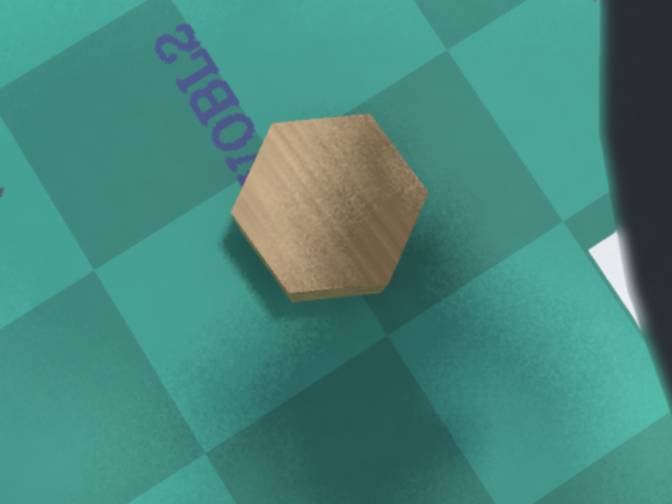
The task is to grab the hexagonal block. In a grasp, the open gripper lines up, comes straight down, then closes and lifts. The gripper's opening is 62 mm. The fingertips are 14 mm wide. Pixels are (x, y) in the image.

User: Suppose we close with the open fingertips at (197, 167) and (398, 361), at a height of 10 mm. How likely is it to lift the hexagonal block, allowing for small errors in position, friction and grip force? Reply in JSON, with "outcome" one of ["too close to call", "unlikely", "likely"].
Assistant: {"outcome": "too close to call"}
